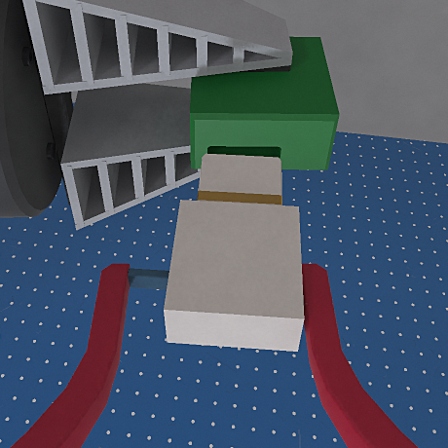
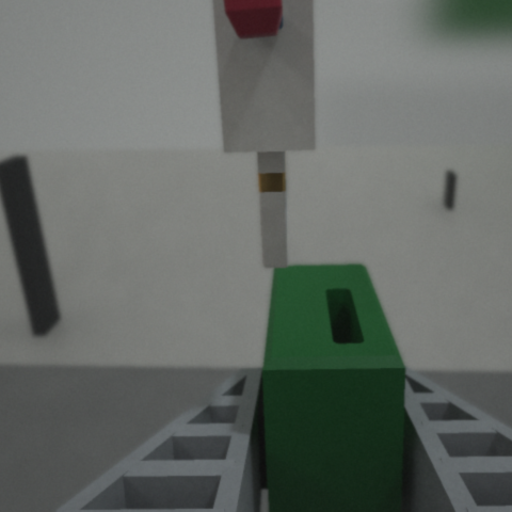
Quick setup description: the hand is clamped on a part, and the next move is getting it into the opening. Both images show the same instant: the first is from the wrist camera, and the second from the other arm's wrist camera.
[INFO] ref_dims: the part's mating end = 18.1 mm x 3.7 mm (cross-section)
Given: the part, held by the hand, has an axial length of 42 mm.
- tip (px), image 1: (241, 160)
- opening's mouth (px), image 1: (244, 152)
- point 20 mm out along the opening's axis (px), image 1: (247, 213)
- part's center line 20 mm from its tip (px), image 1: (238, 230)
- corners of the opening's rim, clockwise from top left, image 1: (207, 146), (281, 146), (280, 159), (207, 158)
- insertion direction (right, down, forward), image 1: [0.00, -0.66, 0.75]
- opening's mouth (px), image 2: (342, 312)
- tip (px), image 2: (276, 243)
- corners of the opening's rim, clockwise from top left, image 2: (325, 288), (350, 288), (365, 343), (333, 343)
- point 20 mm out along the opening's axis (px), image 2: (342, 197)
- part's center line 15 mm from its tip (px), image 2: (272, 150)
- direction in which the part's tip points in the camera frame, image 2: [0.03, 0.95, 0.30]
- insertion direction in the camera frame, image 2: [0.03, 0.97, 0.23]
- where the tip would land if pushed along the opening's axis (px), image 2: (279, 318)
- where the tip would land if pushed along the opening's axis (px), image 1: (239, 122)
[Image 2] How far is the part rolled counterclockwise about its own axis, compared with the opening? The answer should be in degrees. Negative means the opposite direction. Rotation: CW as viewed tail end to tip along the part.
+1
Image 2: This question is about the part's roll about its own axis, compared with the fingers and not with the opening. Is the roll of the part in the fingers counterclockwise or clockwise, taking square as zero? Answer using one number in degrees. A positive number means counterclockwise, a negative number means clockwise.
0
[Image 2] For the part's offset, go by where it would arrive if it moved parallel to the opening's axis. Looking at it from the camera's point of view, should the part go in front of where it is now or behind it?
behind
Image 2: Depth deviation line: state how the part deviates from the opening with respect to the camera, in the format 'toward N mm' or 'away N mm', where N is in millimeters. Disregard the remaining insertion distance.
toward 1.9 mm
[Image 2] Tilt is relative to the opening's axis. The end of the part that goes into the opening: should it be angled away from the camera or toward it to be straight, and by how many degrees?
Toward the camera, 4°
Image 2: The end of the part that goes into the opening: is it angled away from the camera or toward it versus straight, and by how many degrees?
Away from the camera, 4°
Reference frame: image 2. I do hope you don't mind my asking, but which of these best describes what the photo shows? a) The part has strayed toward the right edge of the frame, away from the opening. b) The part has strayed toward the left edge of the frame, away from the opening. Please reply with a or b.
b
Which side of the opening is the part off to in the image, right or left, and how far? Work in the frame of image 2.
Left, 10.5 mm
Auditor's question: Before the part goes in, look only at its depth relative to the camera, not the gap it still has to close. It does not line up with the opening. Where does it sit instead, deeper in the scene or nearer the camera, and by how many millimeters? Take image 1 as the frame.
Nearer the camera, 10.7 mm
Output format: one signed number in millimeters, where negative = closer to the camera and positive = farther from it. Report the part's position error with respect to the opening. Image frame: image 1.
-10.7
